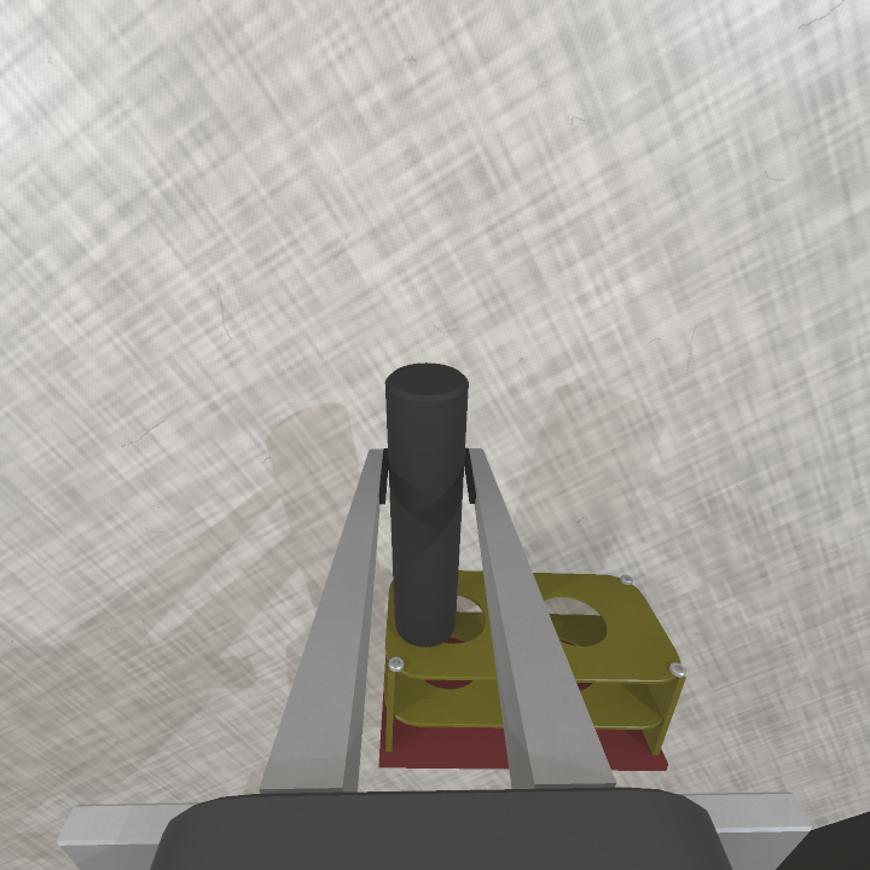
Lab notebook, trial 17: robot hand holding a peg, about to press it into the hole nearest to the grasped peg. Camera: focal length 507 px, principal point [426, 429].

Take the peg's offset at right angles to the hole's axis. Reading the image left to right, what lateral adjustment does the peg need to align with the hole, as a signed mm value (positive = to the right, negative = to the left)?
+12.5 mm
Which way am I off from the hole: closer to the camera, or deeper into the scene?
Closer to the camera.
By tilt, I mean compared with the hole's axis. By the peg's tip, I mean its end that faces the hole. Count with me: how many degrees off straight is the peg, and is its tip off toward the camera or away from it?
8 degrees, away from the camera.
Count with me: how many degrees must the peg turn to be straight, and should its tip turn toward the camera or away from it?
8 degrees, toward the camera.
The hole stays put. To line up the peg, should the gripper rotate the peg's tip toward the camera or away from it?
Rotate the tip 8° toward the camera.
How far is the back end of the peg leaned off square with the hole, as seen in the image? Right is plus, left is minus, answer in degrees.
-2°
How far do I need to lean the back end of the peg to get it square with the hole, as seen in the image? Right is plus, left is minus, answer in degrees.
2°
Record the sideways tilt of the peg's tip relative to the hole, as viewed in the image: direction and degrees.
Right, 2°
